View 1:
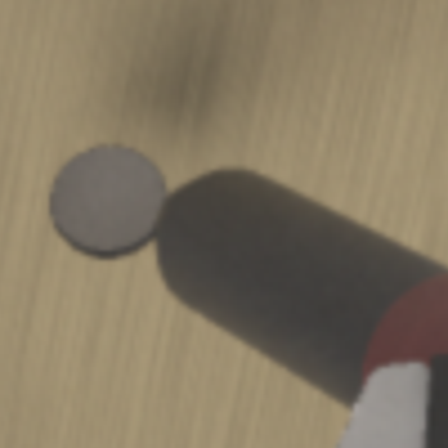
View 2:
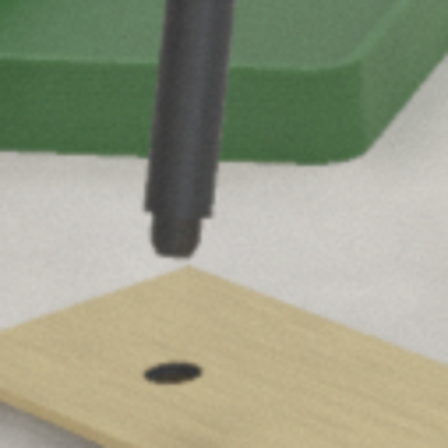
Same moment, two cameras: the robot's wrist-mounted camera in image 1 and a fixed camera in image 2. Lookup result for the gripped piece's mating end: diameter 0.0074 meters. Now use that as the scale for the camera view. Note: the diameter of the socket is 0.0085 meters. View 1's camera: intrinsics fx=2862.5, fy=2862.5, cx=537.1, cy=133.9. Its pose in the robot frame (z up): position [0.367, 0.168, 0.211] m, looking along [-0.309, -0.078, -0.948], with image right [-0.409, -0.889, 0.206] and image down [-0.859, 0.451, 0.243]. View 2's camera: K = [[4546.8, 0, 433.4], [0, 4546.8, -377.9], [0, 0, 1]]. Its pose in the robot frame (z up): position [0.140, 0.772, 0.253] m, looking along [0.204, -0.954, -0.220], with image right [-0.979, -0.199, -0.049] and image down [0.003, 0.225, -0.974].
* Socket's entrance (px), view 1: (109, 202)
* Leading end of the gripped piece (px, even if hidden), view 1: (192, 222)
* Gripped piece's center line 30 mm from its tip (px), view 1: (385, 331)
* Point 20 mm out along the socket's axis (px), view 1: (128, 282)
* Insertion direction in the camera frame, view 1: [-0.21, -0.24, 0.95]
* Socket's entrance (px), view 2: (173, 373)
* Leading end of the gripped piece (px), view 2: (173, 256)
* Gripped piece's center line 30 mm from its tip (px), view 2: (195, 48)
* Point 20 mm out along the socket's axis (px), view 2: (164, 241)
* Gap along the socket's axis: 15.7 mm
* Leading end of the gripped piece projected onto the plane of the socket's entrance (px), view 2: (179, 358)
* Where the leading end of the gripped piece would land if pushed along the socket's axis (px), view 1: (172, 164)
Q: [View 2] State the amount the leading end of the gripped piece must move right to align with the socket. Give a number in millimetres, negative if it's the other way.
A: -1.1
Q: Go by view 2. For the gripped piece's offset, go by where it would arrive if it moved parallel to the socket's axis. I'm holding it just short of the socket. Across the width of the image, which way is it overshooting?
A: To the right.
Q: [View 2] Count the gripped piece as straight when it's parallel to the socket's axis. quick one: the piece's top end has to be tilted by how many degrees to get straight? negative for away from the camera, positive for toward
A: +14.3°
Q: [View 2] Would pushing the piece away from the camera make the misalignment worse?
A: Yes
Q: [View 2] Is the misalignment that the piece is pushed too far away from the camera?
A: Yes
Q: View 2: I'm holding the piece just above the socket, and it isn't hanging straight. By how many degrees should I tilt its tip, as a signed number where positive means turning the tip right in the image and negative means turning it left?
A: 9.9°
